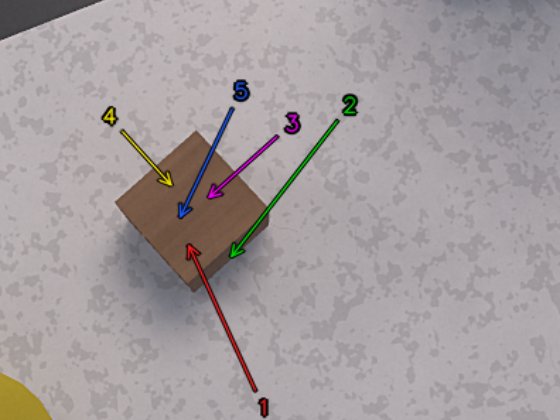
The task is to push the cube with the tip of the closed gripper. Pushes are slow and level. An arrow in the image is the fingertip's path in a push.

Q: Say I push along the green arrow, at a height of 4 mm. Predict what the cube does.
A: It slides, and turns clockwise by about 35° (seen from above).
